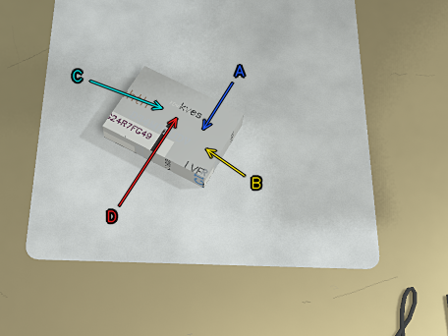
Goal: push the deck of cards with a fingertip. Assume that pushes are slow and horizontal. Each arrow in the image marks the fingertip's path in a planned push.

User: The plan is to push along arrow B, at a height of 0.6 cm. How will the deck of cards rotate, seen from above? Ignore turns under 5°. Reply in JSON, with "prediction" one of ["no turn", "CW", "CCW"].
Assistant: {"prediction": "no turn"}
